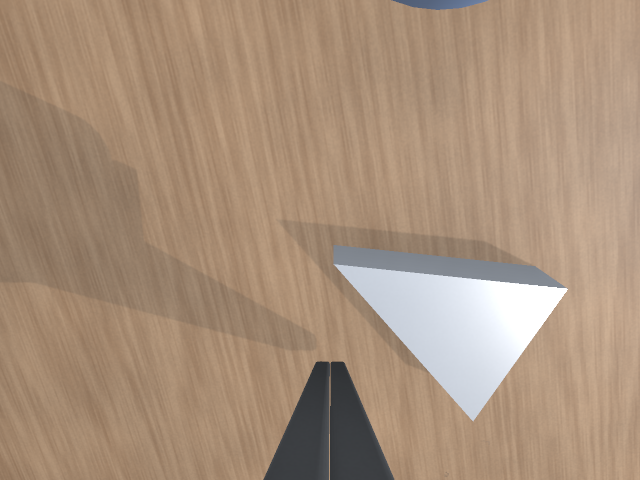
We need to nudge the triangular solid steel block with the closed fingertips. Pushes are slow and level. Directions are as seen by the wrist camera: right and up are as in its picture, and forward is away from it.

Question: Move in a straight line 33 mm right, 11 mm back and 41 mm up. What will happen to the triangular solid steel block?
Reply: It slides, and turns clockwise by about 60° (seen from above).
